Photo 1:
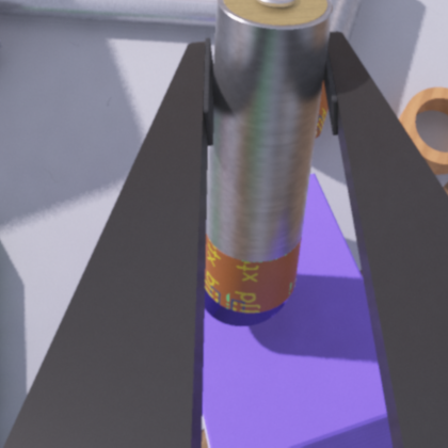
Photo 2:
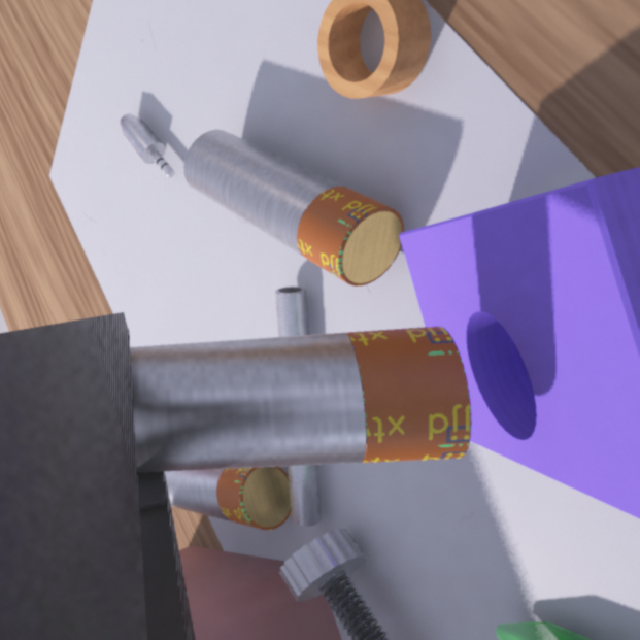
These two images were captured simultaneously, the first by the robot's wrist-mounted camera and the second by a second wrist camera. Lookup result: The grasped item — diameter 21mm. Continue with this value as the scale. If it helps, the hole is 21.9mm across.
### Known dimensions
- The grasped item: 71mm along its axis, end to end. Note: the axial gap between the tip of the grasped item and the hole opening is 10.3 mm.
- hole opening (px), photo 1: (245, 285)
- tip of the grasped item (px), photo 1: (249, 276)
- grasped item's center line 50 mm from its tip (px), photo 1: (266, 91)
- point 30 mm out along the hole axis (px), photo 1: (234, 200)
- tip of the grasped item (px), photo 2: (449, 390)
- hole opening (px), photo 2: (498, 374)
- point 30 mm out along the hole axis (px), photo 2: (323, 415)
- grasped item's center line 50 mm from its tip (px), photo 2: (142, 408)
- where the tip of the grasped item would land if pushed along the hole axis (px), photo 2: (513, 375)
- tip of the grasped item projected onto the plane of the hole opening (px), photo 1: (252, 304)

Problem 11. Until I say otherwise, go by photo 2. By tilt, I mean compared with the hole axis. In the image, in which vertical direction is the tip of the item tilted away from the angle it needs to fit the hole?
Down

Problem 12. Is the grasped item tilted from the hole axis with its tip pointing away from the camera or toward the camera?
toward

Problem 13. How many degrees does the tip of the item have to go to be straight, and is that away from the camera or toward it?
2.3°, away from the camera

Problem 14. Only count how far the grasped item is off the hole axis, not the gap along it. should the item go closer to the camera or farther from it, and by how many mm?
farther from the camera, 5.5 mm

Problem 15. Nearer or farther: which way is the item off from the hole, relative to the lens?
Nearer
